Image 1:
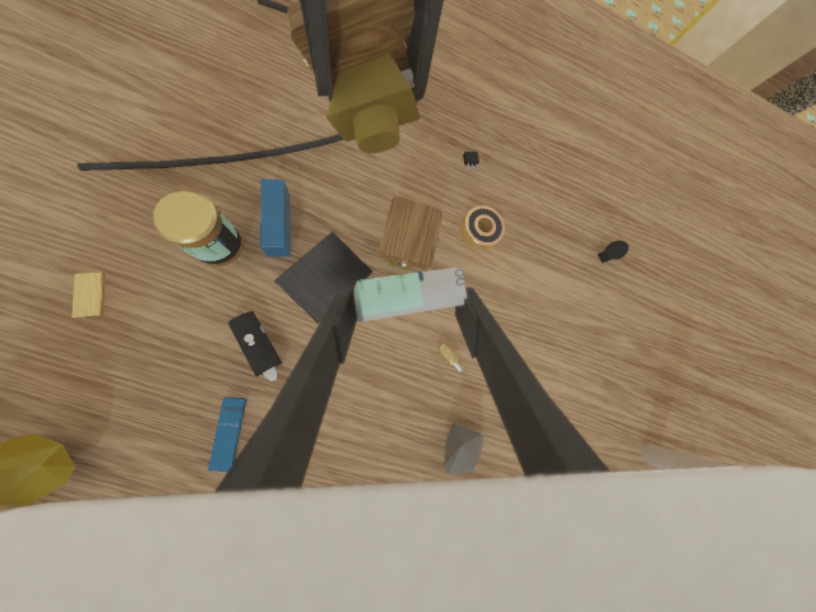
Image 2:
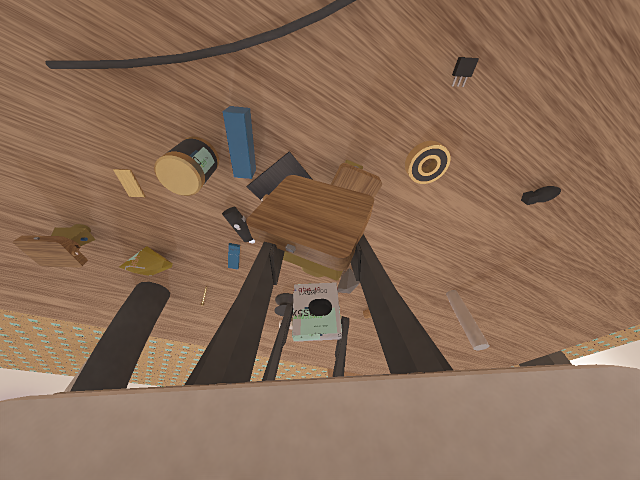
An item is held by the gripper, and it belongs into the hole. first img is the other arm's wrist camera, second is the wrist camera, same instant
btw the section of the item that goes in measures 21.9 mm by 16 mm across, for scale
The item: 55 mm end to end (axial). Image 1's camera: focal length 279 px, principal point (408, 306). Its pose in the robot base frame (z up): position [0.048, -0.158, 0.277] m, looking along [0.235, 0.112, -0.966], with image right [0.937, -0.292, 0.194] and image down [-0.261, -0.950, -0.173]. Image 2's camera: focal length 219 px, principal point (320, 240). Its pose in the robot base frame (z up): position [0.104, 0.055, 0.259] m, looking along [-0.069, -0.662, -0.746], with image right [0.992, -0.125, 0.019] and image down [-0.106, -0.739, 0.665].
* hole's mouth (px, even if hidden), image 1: (406, 281)
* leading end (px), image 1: (379, 143)
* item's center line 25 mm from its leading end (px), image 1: (371, 93)
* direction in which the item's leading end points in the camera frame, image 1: [0.15, 0.99, 0.01]
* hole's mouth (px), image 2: (320, 307)
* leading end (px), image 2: (315, 266)
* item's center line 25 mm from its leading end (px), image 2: (314, 244)
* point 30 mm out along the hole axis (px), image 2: (319, 291)
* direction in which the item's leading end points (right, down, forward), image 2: [0.01, 0.64, 0.77]
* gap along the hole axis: 69.1 mm
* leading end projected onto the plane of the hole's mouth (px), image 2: (317, 308)
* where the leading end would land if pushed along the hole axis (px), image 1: (402, 281)

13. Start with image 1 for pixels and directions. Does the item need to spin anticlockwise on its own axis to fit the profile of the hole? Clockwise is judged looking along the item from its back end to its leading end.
yes

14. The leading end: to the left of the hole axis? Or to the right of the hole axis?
left

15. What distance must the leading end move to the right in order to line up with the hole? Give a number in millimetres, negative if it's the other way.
2.2

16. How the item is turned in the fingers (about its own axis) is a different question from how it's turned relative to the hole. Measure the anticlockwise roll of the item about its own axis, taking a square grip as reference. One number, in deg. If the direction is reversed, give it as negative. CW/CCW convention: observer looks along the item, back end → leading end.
-27.2

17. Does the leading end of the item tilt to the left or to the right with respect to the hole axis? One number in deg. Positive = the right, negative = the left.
-0.6

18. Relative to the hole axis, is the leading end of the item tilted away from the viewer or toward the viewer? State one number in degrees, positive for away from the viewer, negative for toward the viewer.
1.6
